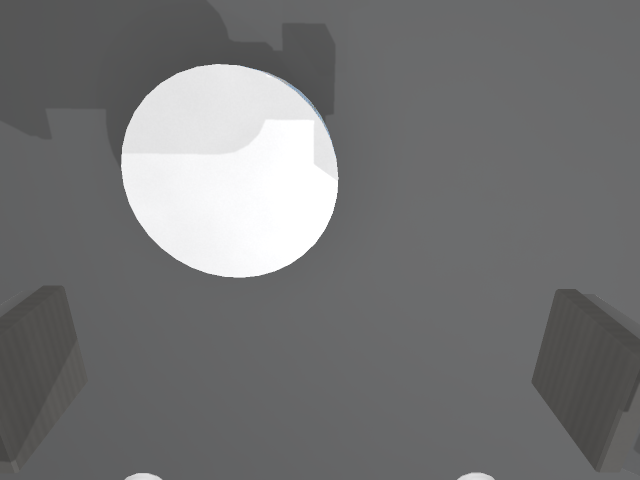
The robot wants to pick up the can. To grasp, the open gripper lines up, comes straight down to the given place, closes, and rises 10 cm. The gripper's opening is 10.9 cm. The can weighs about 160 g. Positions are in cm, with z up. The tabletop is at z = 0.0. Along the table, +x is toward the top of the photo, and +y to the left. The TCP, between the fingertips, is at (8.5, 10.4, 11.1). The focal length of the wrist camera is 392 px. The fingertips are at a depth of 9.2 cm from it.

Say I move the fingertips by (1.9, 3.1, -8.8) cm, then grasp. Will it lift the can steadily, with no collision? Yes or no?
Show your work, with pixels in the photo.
Open fingertips: (111, 174) and (367, 177)
Their height above the table: 2.2 cm
Way in: clear.
The fingers overlap it by 1.3 cm from their tips.
Width at the pads: 8.4 cm
Once gripped, the pads press on it head-on.
Weight: about 160 g
Center of mass: (238, 172), 0.0 cm horizontally from the middle of where it's gripped
The pads can hold that.
Answer: Yes

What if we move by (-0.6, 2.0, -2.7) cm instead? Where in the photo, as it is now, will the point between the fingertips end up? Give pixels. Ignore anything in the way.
(247, 301)

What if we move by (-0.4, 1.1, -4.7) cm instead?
(281, 266)

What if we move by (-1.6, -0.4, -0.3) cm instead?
(329, 381)
